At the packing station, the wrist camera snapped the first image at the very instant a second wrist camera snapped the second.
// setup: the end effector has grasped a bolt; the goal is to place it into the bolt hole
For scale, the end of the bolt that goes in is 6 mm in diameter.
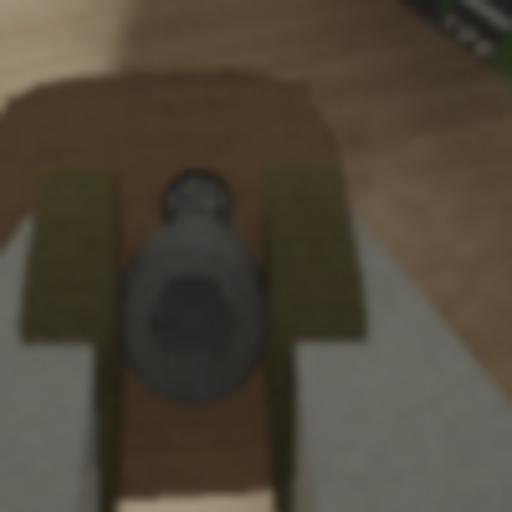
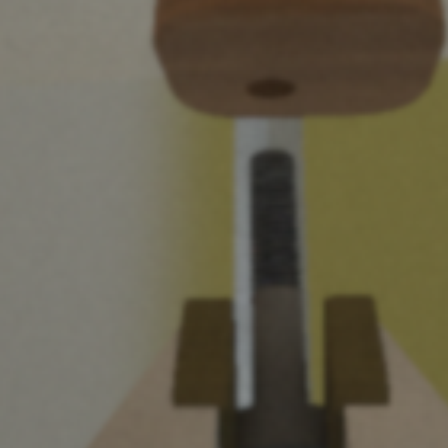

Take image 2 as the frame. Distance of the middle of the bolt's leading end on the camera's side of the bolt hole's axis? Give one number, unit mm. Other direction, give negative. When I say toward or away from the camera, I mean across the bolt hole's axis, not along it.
0.1
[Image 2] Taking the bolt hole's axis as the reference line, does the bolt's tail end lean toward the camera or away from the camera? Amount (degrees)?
Toward, 8.6 degrees
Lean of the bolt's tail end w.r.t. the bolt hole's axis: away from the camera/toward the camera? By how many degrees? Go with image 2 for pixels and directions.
Toward, 8.6 degrees
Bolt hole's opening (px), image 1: (198, 209)
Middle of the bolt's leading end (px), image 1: (198, 214)
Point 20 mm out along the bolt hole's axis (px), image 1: (199, 217)
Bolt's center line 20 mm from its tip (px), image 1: (195, 272)
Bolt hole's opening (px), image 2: (270, 89)
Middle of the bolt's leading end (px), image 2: (271, 158)
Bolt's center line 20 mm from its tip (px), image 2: (277, 332)
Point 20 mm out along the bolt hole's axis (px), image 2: (272, 249)
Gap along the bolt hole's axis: 9.3 mm
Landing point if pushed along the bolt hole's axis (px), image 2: (270, 88)
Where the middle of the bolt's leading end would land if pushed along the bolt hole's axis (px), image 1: (198, 210)
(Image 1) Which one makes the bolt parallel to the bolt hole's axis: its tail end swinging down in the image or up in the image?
Up
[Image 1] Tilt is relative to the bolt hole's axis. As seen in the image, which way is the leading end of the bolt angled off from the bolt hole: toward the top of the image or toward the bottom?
top
